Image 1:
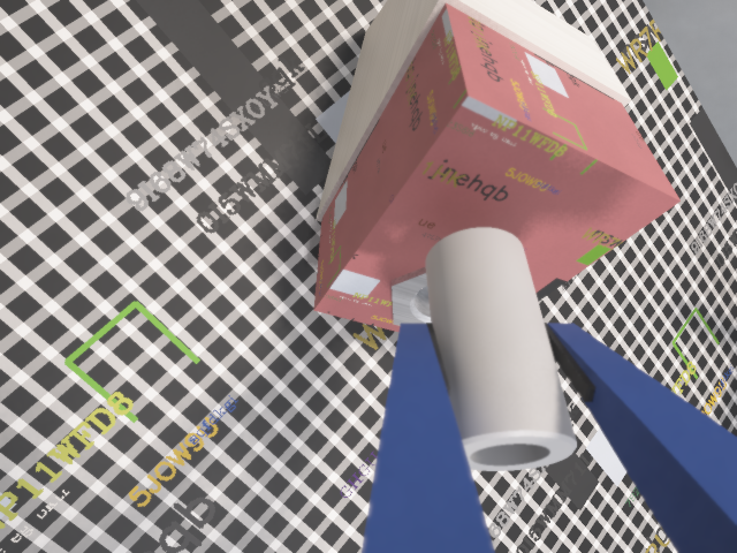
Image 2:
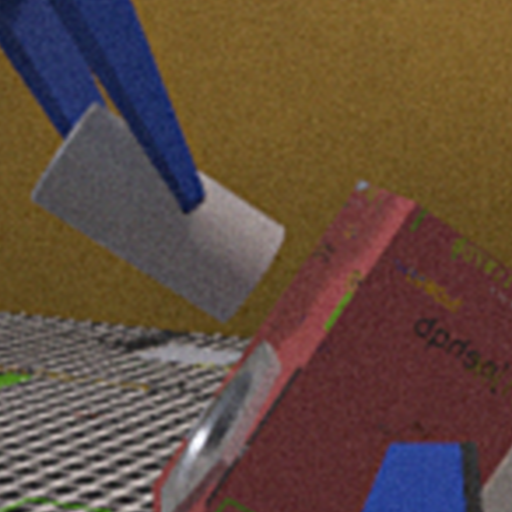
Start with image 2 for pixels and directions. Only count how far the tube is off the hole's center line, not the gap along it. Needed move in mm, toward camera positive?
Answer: 13.7 mm

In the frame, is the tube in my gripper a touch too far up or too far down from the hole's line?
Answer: up
